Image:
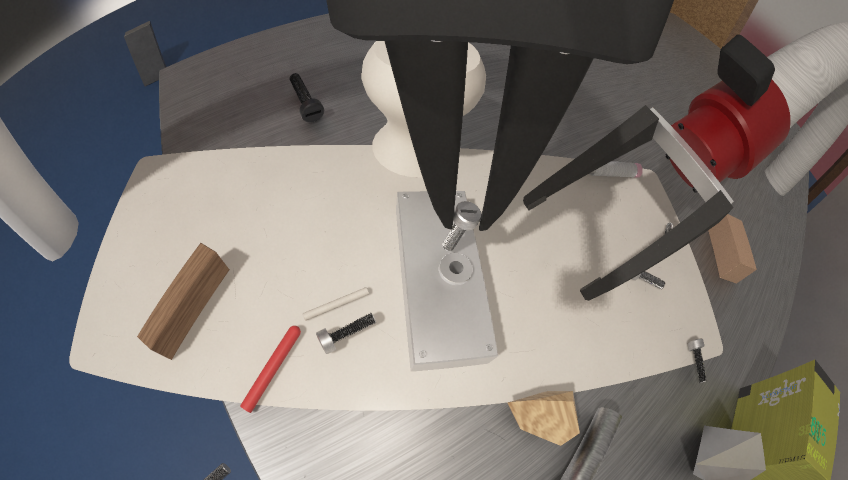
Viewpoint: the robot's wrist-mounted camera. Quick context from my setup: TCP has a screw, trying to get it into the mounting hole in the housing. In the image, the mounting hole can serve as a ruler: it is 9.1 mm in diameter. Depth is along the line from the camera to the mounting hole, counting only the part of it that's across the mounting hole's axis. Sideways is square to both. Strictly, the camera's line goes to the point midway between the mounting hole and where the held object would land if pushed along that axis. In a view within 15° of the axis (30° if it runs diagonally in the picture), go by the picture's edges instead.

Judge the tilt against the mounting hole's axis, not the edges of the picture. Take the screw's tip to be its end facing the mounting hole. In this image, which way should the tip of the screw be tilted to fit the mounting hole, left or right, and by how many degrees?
Right, 8 degrees
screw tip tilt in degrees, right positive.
-8
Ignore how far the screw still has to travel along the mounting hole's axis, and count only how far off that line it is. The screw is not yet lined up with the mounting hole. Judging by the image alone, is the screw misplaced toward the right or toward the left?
Toward the left
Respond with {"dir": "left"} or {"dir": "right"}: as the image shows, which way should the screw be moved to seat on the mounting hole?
{"dir": "right"}
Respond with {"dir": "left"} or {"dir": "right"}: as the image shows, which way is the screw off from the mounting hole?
{"dir": "left"}
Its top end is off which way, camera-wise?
Away from the camera.
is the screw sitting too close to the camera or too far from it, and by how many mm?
too far from the camera, 8.8 mm
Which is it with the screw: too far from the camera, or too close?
Too far from the camera, 8.8 mm.
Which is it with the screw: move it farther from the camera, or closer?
Move it closer to the camera, 8.8 mm.
